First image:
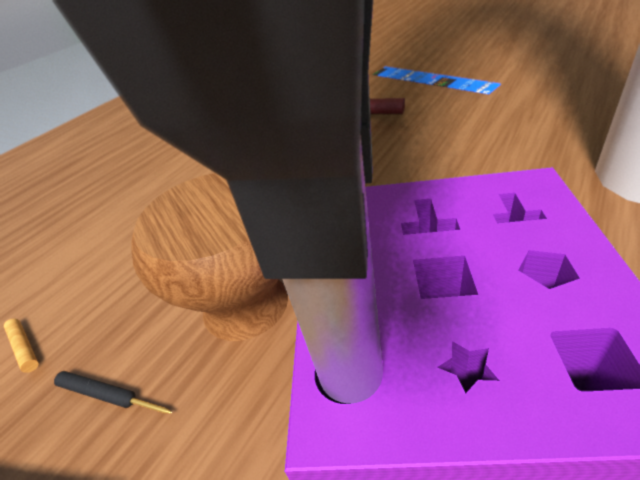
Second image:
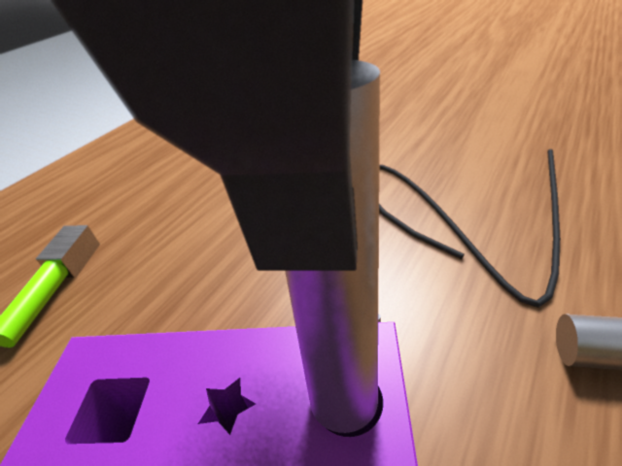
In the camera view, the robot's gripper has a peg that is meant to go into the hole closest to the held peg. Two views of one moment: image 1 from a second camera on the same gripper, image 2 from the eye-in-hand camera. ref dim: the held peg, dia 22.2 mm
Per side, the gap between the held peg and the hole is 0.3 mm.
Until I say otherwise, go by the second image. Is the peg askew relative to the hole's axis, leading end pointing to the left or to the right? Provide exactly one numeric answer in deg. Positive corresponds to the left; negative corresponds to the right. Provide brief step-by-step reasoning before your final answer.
Leading end at x=343, y=398
50 mm back along its center line: x=333, y=290
If it were straight, that would be at x=331, y=303
The difference has a component of 3.4 px to the right
At about 4.06 px/mm, that's 3.4 / 4.06 = 0.8 mm
Its top leans asin(0.8 / 50) = 1° that way, so its leading end points to the left
Final answer: 1
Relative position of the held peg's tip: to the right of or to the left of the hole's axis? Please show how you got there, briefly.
Leading end at x=343, y=398, hole at x=348, y=400
Gap along the axis ≈ 1.1 mm
Pushed straight in, it lands at x=343, y=400
Its miss has a component of 4.5 px to the left
Scale that way ≈ 3.04 px/mm
Offset = 4.5 / 3.04 = 1.5 mm
Final answer: Left
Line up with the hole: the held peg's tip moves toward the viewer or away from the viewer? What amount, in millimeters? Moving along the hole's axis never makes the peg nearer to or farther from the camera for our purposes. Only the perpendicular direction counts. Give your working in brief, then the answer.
The second image: leading end at x=343, y=398, hole at x=348, y=400
The first image: leading end at x=350, y=371, hole at x=346, y=372
Let g be the gap along the axis, d the offset away from the second image's camera, and s the offset to the right in the second image
s ≈ -1.5 mm
In the second image it looks 0.7 mm out along the axis: 0.42 g + 0.91 d + 0.01 s = 0.7
In the first image it looks 0.2 mm out along the axis: 0.51 g - 0.86 d + 0.07 s = 0.2
Solving: g = 1.1 mm, d = 0.3 mm
Final answer: 0.3 mm toward
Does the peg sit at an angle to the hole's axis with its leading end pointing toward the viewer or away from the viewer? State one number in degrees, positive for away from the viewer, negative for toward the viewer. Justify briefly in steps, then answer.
If it were straight, the peg would be seen about 25° from end-on
It's seen about 30° from end-on
Its top leans 30 - 25 = 5° away from the viewer, so its leading end points toward the viewer
Final answer: -5
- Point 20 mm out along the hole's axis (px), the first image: x=340, y=339
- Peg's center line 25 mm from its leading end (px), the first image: x=342, y=333
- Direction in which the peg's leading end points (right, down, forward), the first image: [0.14, 0.68, 0.72]
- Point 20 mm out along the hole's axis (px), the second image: x=345, y=369
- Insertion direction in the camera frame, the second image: [0.10, 0.74, 0.67]
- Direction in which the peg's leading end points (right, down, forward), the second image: [0.09, 0.79, 0.60]
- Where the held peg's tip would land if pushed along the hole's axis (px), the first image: x=351, y=372
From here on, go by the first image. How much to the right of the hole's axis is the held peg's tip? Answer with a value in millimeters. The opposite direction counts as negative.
1.5
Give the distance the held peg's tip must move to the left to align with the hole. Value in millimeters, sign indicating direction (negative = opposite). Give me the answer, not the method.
1.5
